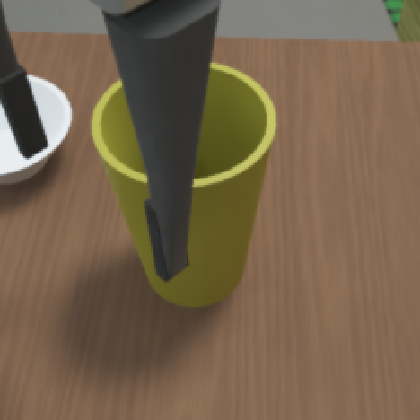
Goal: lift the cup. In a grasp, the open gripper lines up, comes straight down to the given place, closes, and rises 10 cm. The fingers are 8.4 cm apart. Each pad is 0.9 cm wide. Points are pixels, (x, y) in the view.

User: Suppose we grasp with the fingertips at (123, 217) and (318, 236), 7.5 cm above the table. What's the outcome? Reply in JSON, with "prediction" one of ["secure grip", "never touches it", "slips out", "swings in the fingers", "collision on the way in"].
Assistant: {"prediction": "collision on the way in"}
